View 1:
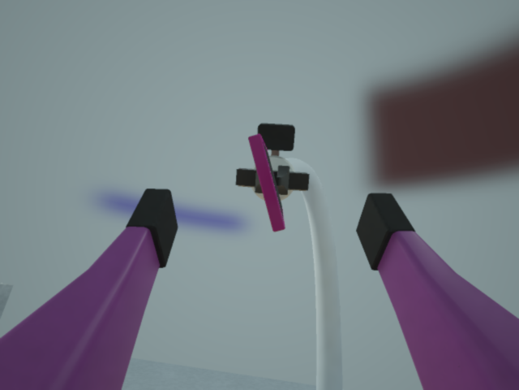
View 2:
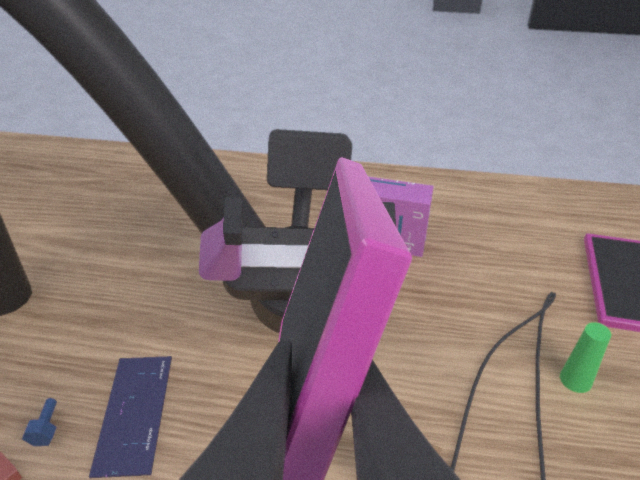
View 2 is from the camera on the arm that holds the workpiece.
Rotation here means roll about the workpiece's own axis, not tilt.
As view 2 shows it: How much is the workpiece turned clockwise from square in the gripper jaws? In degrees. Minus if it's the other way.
19

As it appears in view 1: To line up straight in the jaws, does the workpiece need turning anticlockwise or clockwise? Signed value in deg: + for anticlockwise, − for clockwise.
-19

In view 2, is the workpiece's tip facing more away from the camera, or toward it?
Away
